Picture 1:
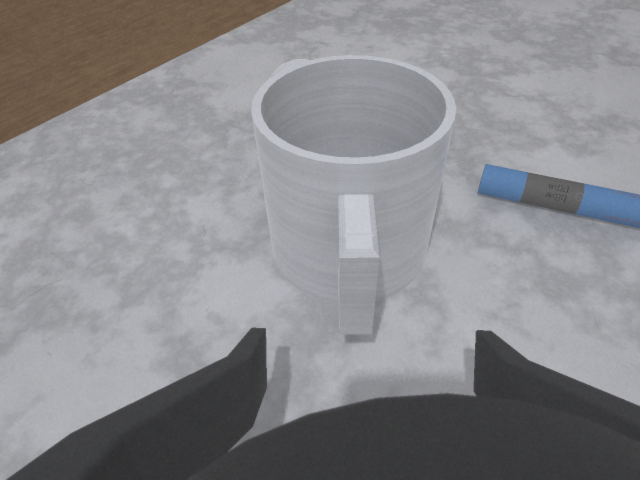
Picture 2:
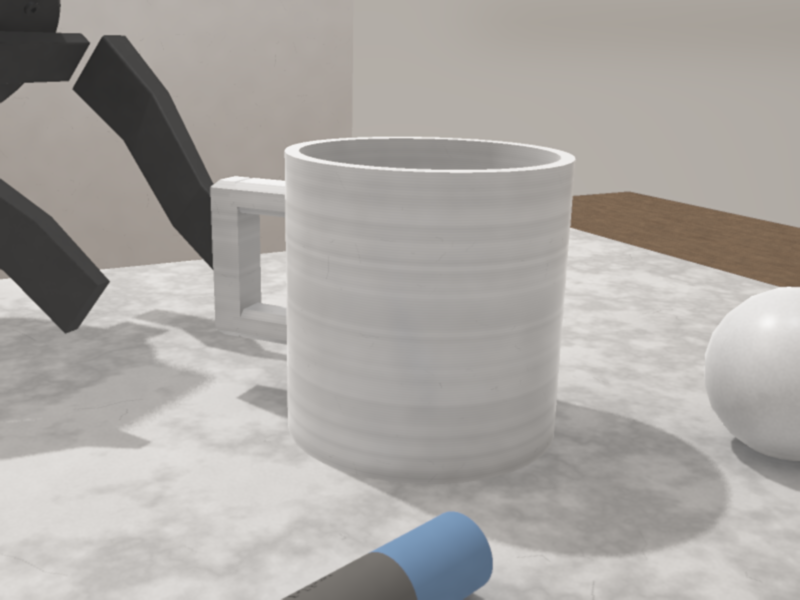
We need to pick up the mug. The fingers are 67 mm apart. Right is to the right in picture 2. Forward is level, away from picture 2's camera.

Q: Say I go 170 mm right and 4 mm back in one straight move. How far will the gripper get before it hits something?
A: About 49 mm
